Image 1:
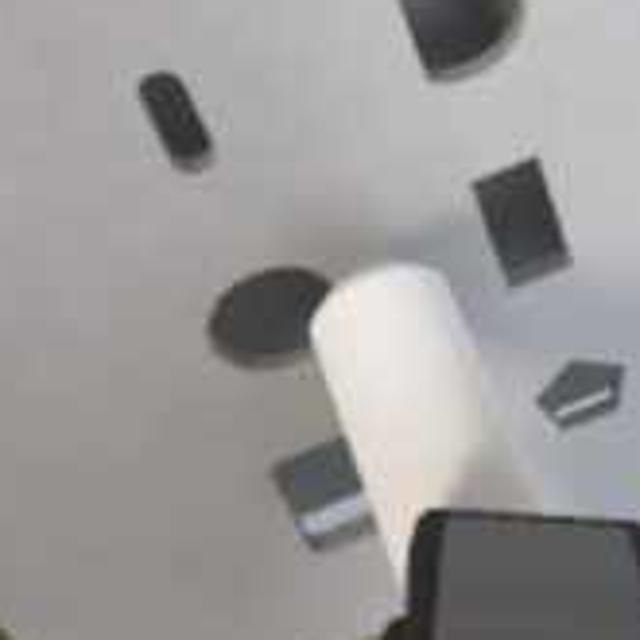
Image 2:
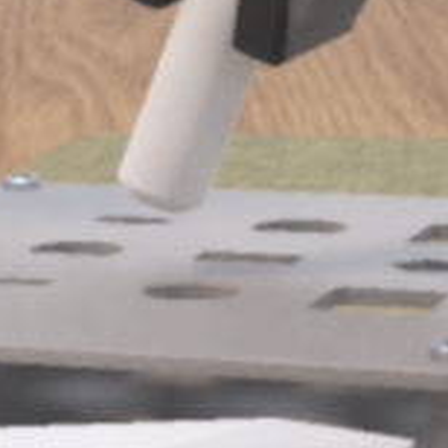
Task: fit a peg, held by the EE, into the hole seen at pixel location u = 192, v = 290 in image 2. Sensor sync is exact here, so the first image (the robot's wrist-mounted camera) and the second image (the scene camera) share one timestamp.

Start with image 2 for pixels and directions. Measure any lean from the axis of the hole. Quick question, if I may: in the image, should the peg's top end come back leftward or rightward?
It should come back 20.1° leftward.
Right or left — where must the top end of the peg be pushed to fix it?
It must be pushed to the left.
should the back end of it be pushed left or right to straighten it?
left
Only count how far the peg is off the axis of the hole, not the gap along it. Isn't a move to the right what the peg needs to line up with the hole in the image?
Yes
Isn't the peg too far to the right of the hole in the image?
No
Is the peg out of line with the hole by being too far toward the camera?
No
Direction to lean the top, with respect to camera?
Away from the camera.
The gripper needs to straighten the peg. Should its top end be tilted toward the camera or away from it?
away
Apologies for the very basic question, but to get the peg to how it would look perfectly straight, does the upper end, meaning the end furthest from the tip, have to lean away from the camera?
Yes
